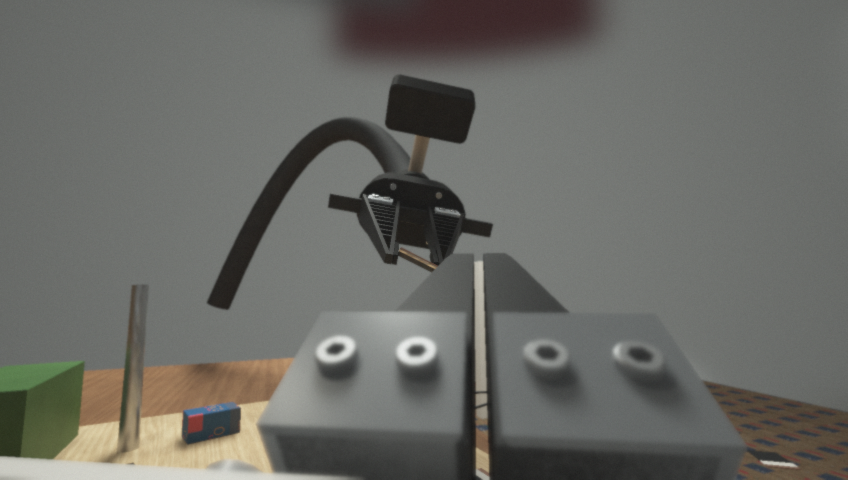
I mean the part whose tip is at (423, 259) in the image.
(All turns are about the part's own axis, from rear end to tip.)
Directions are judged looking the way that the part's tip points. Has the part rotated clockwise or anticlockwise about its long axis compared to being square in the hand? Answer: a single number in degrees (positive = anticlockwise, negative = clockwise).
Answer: 17
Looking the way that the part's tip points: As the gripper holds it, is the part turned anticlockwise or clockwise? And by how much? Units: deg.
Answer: anticlockwise, 17°
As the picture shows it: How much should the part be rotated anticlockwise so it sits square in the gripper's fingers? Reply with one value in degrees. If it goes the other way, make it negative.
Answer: 17
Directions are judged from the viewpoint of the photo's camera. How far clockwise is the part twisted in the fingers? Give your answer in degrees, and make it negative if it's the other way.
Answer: 17
